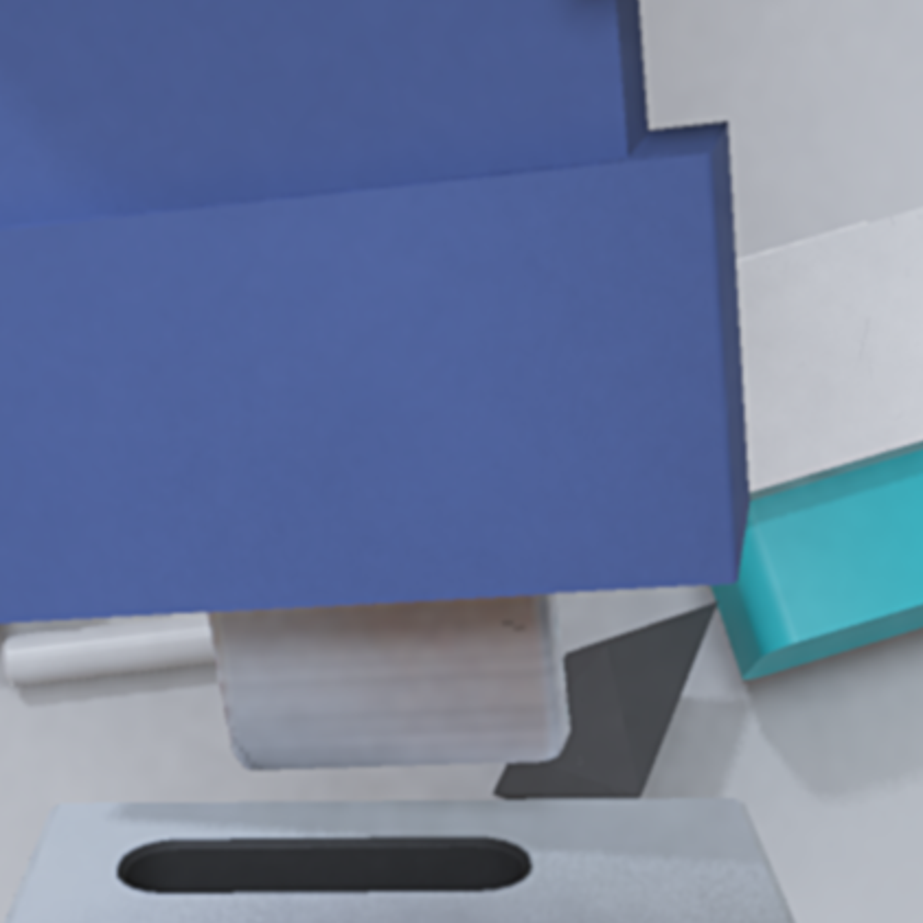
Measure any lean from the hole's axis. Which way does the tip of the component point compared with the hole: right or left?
Right
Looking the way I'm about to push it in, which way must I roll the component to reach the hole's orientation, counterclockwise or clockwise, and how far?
Counterclockwise, 13°.
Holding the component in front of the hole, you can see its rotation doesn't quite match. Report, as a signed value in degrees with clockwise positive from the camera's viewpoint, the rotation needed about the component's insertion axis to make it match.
-13 degrees
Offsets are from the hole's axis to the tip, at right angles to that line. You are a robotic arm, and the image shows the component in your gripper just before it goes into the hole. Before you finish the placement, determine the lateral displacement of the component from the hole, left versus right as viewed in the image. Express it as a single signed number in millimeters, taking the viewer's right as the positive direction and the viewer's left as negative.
+4 mm
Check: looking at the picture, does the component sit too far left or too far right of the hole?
Too far right
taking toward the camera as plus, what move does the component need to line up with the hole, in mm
+4 mm
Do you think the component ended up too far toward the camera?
No
